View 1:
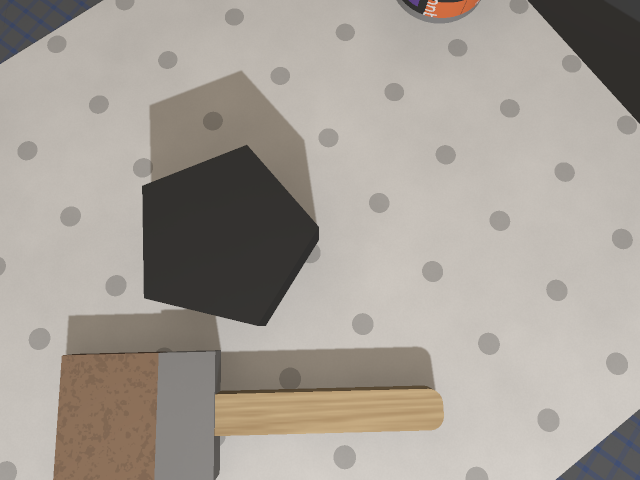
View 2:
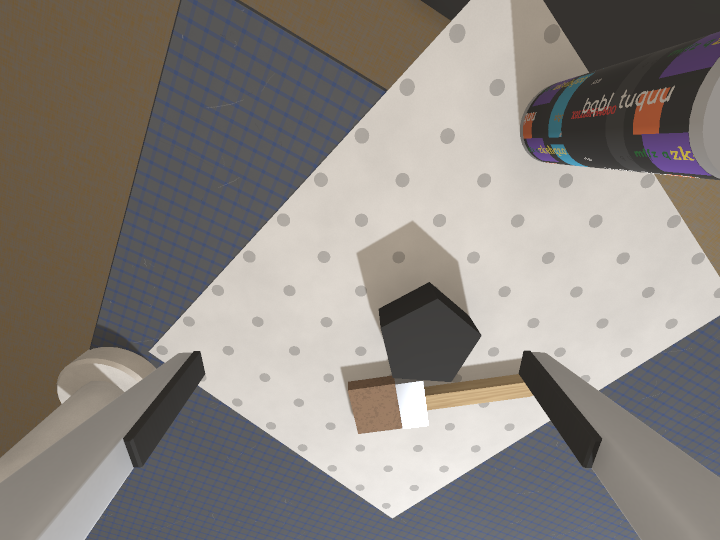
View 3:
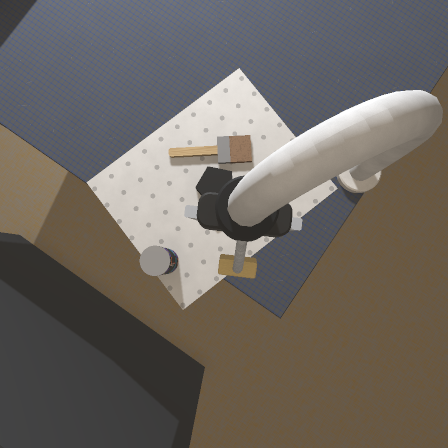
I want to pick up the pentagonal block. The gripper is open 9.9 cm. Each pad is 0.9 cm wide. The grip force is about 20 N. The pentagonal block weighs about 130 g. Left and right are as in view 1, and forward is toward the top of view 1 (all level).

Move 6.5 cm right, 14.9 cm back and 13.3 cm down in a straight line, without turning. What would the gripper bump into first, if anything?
Nothing
